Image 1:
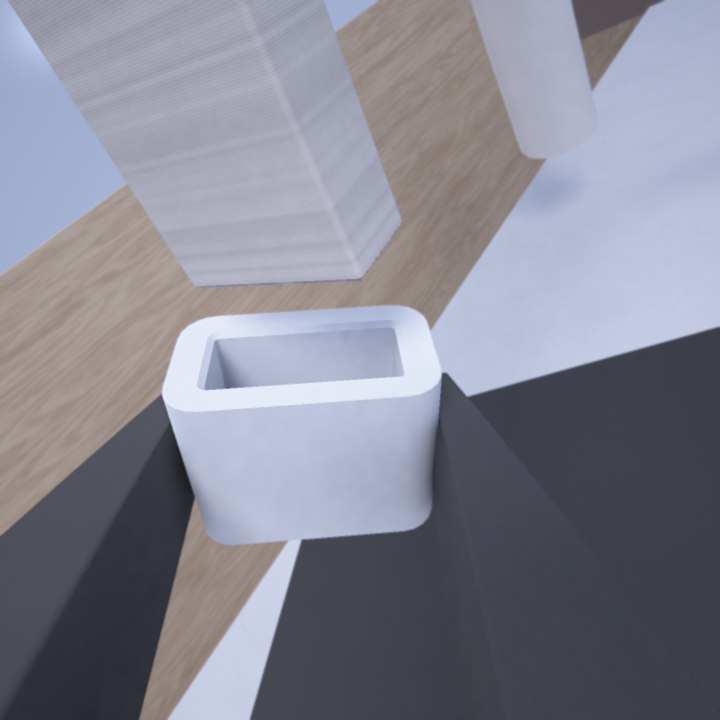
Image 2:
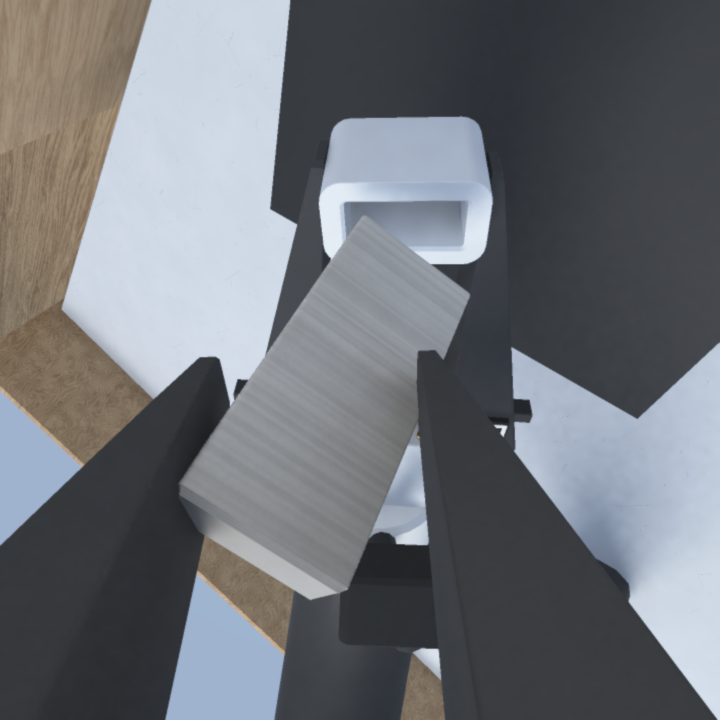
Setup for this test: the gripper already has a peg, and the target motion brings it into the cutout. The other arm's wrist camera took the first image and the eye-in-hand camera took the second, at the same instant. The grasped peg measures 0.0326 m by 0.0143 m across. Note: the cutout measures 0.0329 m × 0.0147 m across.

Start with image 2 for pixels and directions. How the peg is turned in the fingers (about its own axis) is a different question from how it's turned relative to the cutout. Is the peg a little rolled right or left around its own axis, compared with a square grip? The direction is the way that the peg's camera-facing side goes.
right
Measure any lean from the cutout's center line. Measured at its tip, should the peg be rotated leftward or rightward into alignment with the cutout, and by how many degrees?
Leftward, 19°
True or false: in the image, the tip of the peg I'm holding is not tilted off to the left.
True
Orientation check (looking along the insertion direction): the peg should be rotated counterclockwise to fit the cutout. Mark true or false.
True
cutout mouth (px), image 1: x=304, y=352
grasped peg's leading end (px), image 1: x=295, y=261
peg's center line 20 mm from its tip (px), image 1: x=231, y=135
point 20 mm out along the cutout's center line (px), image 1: x=293, y=246
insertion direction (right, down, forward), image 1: [0.03, 0.79, 0.61]
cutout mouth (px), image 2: x=405, y=226
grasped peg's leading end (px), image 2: x=405, y=268
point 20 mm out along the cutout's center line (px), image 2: x=404, y=275
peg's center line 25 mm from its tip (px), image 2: x=368, y=336
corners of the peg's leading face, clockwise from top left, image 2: x=367, y=216, x=467, y=291, x=439, y=316, x=345, y=246
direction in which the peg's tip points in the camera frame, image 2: [0.38, -0.70, 0.60]
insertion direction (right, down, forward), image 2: [0.06, -0.75, 0.65]
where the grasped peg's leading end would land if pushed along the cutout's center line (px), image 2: x=405, y=226
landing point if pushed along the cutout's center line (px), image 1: x=305, y=352
